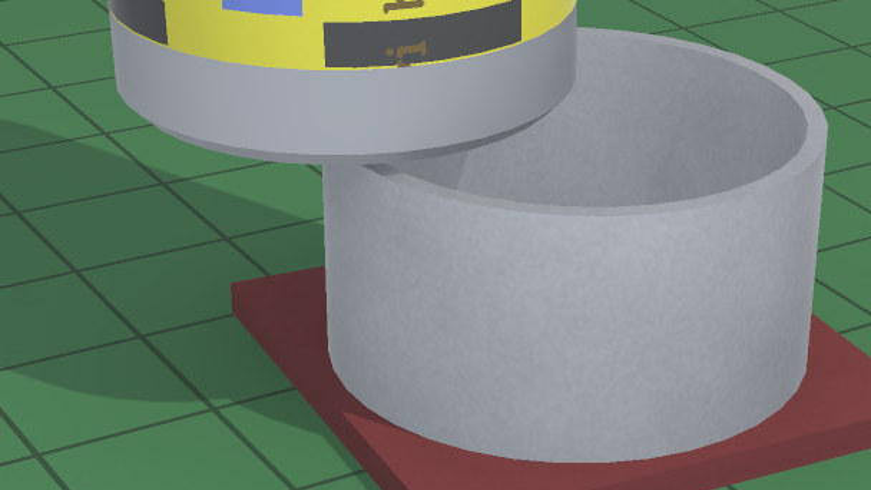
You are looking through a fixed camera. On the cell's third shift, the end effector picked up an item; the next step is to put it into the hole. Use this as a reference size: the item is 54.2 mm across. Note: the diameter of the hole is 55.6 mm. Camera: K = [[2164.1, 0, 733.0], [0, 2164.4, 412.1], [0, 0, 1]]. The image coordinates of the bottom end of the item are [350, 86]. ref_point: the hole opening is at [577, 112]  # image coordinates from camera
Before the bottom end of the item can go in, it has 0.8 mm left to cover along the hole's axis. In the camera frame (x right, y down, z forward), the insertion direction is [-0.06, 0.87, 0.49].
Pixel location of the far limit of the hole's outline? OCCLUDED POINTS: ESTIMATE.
[567, 33]
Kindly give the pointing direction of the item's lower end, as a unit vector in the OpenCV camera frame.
[-0.04, 0.88, 0.48]
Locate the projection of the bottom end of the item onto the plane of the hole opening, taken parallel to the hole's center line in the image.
[350, 92]
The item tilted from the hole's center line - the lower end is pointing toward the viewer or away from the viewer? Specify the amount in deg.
1° toward
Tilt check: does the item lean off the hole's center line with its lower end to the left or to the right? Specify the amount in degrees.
1° right
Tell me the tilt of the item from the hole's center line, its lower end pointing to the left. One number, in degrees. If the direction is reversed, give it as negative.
-1
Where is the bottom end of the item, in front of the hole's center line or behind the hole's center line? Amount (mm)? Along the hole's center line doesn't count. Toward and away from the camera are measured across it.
5 mm behind
